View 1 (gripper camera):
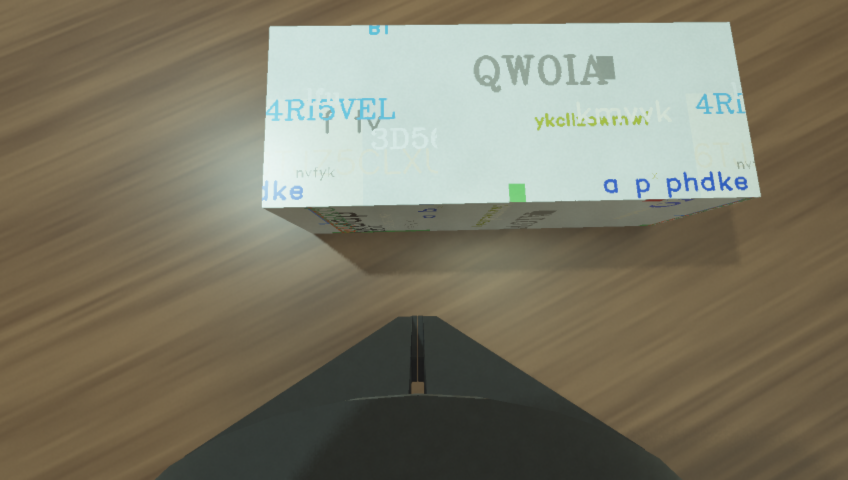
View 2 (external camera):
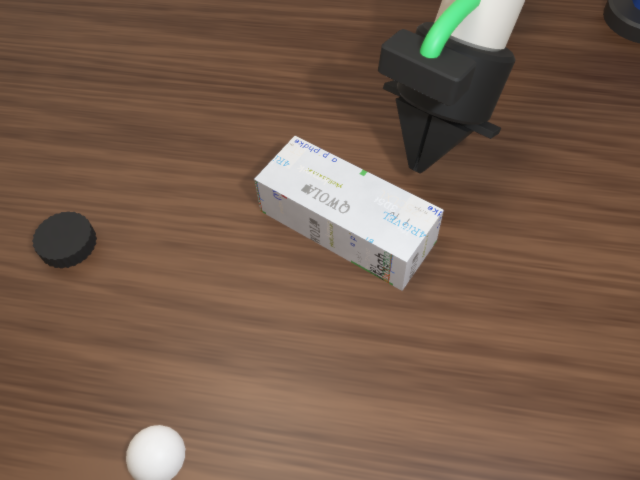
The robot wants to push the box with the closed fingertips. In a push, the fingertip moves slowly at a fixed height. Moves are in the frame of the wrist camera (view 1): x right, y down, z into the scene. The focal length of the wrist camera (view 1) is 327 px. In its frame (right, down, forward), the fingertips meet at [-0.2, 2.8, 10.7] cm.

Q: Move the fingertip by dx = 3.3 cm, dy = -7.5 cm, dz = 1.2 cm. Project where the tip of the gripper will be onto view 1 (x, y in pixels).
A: [510, 110]

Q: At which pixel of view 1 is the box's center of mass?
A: [492, 142]

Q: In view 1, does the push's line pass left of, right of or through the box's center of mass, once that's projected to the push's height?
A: Through it

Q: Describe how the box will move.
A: It slides along with almost no turn.
